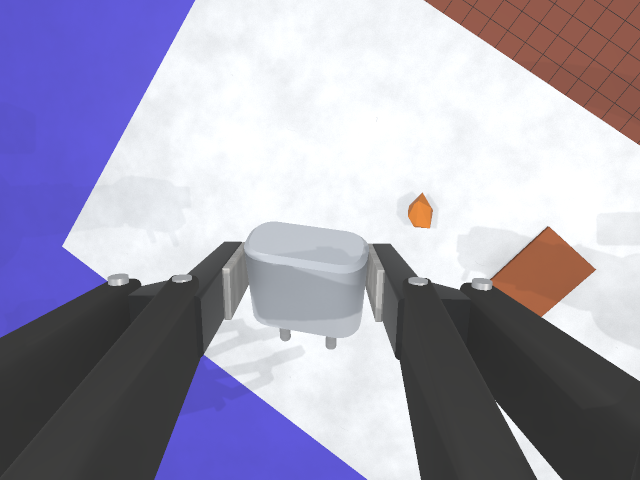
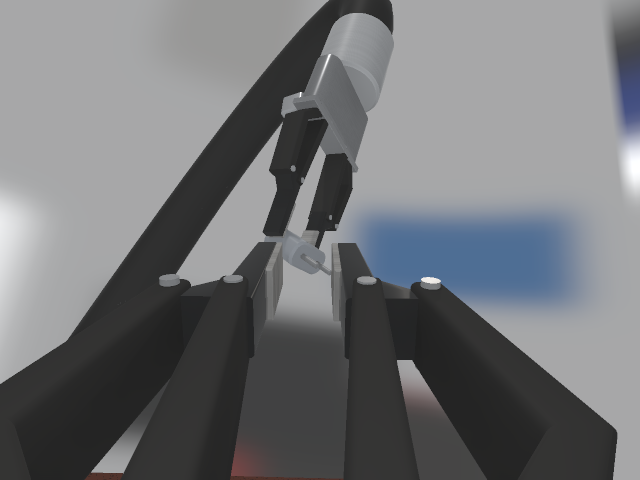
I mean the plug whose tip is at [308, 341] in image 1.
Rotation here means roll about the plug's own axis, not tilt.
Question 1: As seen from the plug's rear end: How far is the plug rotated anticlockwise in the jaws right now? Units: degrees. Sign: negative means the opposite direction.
-12

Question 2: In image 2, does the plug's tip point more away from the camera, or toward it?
Toward

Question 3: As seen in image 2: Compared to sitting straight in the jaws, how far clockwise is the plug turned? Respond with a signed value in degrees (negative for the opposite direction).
-12
